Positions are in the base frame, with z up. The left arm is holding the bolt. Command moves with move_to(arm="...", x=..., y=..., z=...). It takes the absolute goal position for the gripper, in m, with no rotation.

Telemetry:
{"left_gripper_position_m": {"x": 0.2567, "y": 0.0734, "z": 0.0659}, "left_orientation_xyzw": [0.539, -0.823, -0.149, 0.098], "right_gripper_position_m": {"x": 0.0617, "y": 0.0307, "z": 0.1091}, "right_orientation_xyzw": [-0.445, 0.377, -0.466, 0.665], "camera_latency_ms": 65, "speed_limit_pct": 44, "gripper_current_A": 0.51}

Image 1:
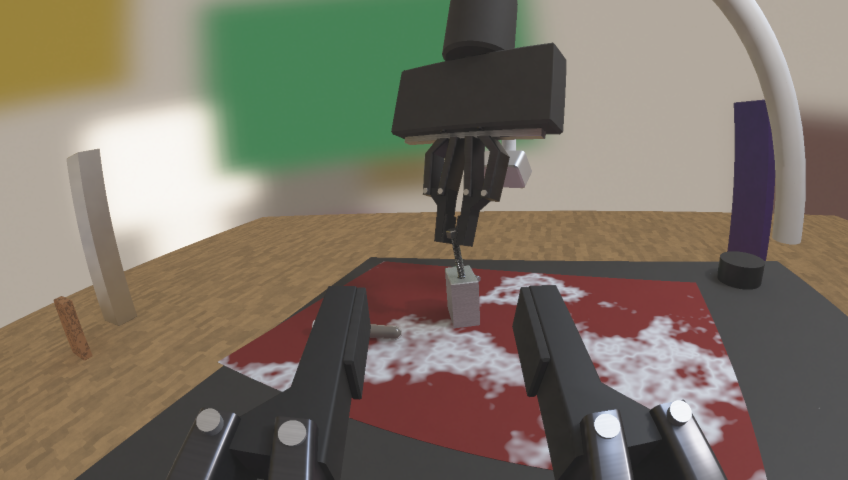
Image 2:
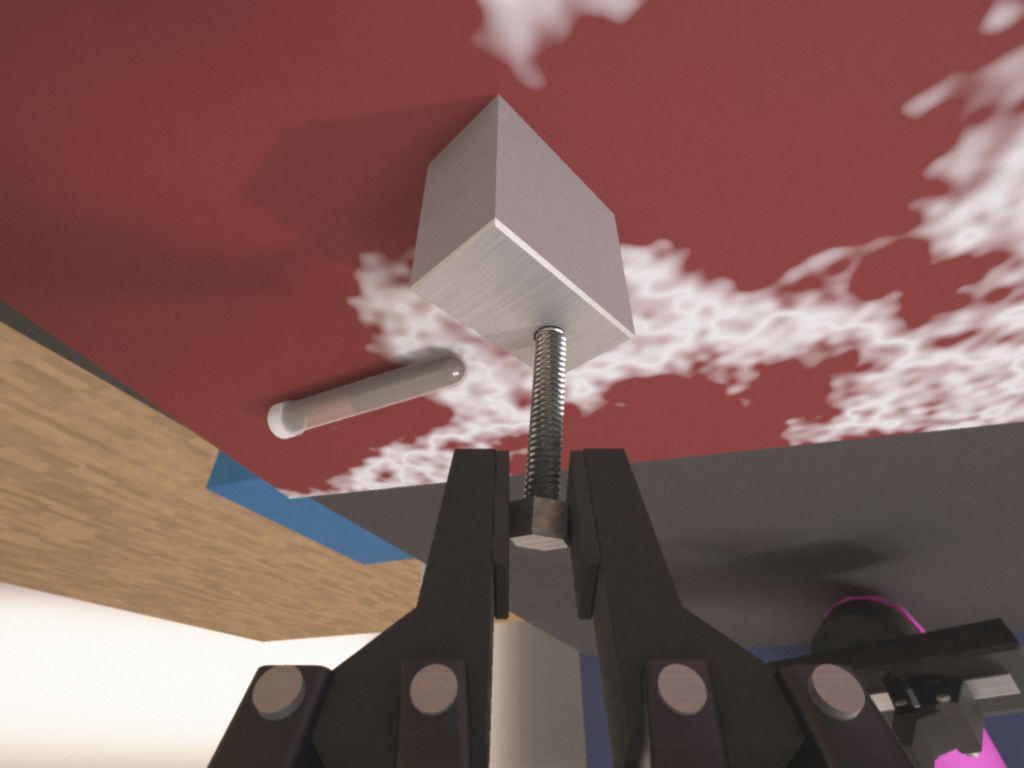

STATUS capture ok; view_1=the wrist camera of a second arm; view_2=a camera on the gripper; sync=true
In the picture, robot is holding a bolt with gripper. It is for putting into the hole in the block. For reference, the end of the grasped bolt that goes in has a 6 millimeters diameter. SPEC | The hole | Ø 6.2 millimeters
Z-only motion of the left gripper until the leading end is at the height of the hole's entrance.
move_to(arm="left", x=0.2567, y=0.0734, z=0.0654)
